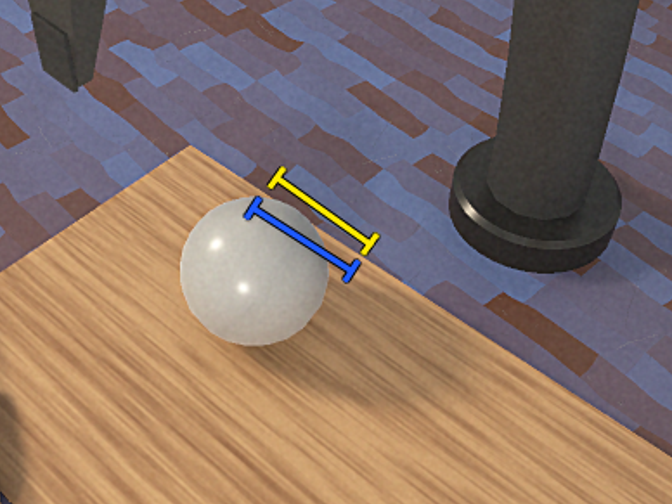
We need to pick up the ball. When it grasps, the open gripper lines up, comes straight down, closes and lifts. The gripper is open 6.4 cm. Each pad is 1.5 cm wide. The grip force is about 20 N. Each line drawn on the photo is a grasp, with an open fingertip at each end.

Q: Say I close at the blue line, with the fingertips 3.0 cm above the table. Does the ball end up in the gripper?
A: No.
